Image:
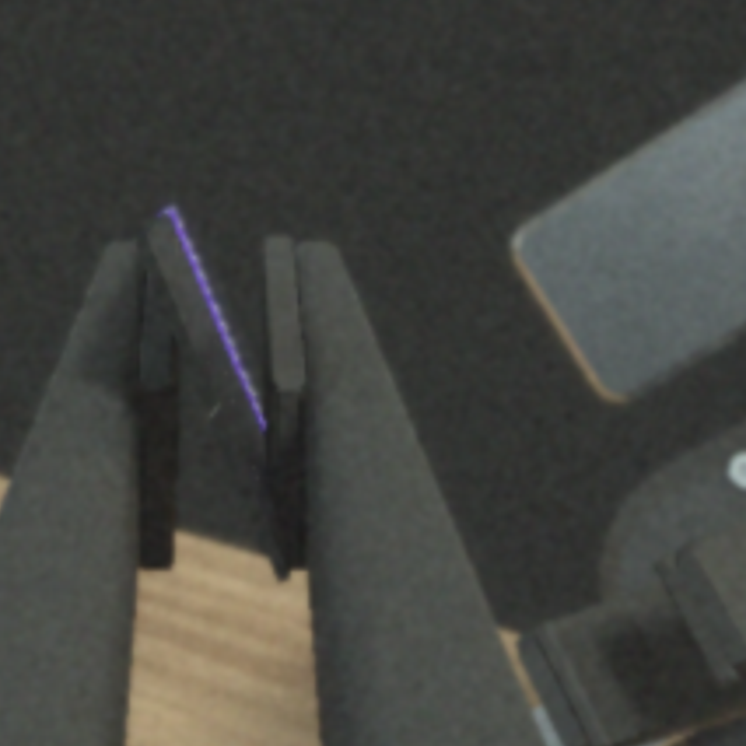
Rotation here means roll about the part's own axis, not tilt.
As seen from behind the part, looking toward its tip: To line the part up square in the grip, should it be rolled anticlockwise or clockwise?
clockwise
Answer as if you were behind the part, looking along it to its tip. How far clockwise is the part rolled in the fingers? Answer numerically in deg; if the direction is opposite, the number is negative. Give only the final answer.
-23
